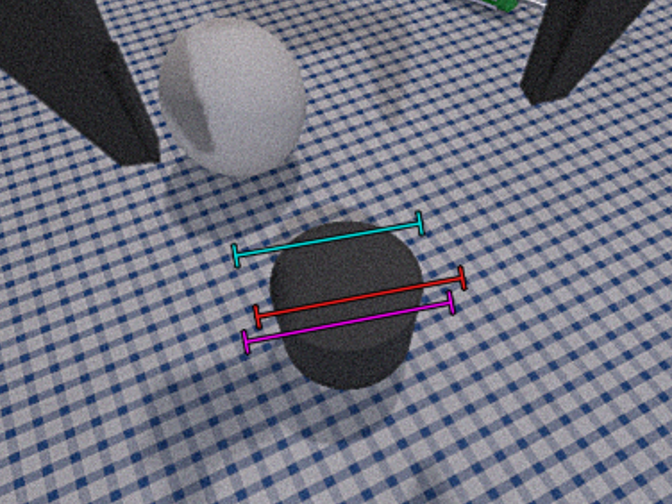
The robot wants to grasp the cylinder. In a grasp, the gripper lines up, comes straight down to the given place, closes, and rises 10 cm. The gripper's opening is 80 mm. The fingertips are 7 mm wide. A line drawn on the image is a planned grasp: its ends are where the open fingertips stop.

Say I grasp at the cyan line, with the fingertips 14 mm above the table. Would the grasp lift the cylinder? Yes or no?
No
